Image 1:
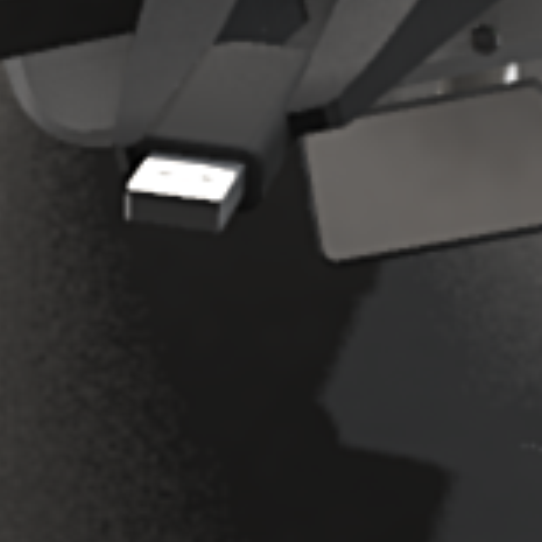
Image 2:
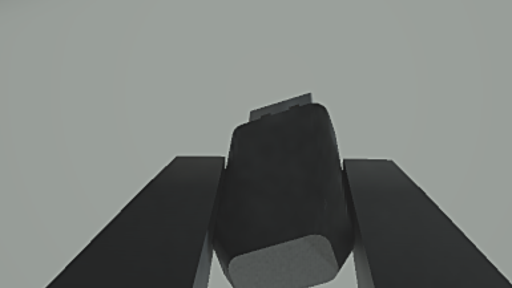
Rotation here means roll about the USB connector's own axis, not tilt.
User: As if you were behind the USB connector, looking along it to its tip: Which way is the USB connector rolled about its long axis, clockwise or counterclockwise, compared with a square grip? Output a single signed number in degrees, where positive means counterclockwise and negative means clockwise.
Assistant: 19

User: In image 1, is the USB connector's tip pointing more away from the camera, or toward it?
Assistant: Toward

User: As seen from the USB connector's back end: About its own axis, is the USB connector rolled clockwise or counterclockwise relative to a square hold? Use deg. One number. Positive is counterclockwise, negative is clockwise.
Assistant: 19

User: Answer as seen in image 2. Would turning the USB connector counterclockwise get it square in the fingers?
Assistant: No

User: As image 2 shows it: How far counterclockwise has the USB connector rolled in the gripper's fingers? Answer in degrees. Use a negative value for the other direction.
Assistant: 19
